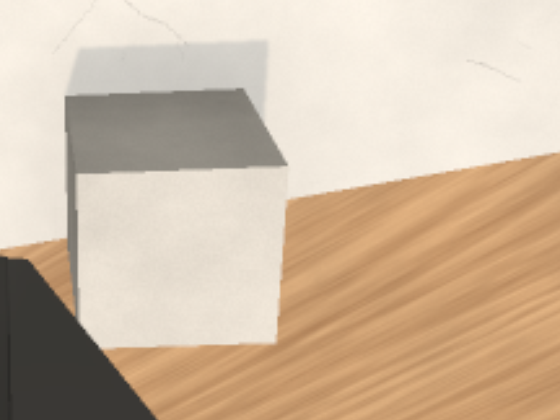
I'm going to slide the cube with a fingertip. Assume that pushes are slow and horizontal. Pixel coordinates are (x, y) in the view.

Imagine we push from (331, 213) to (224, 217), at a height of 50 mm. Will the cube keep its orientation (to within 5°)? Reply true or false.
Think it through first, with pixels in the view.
In the view, it goes mostly left.
The center of mass is at (165, 213). Projected to the push's height, it's at (173, 240).
The push's line passes above the center of mass.
Pushing left, above the center of mass, turns it counterclockwise.
Answer: false
